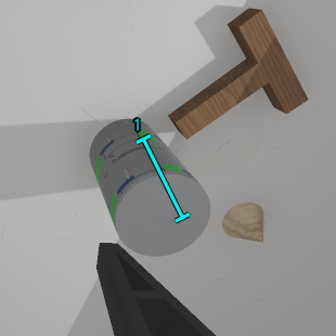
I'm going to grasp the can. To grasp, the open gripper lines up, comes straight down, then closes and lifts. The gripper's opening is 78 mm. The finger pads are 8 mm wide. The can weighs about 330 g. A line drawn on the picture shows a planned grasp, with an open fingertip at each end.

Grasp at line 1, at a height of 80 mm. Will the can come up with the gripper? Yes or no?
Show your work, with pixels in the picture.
Open fingertips: (143, 139) and (182, 217)
Way in: clear.
The fingers overlap it by 42 mm from their tips.
Width at the pads: 62 mm
Once gripped, the pads press on it about 15° from head-on.
Weight: about 330 g
Center of mass: (140, 180), 15 mm horizontally from the middle of where it's gripped
The pads can hold that.
Answer: Yes
